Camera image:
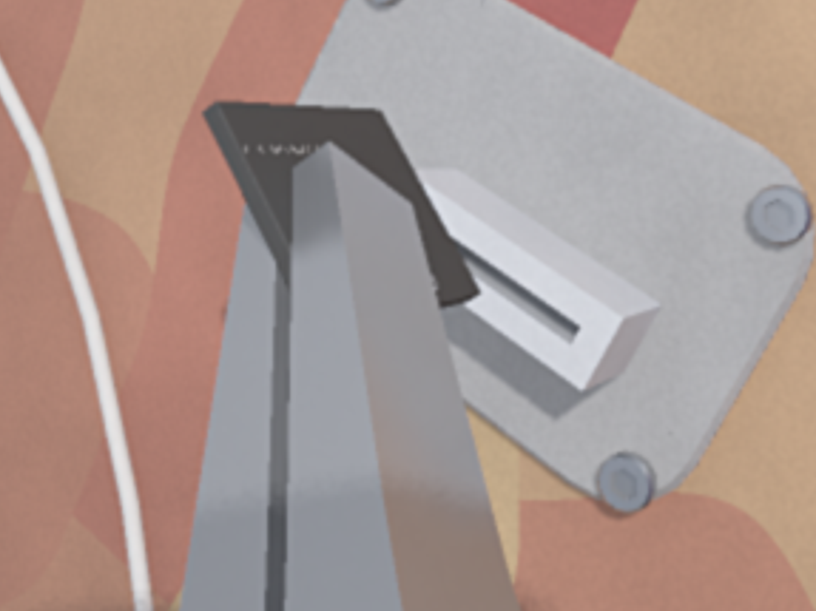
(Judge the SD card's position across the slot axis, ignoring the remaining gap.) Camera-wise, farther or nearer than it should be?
Farther
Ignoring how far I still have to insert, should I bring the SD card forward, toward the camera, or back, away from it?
I should bring it forward.
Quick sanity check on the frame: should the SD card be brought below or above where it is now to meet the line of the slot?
Below
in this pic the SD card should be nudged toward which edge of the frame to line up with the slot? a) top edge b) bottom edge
b
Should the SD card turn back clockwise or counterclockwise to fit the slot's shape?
counterclockwise
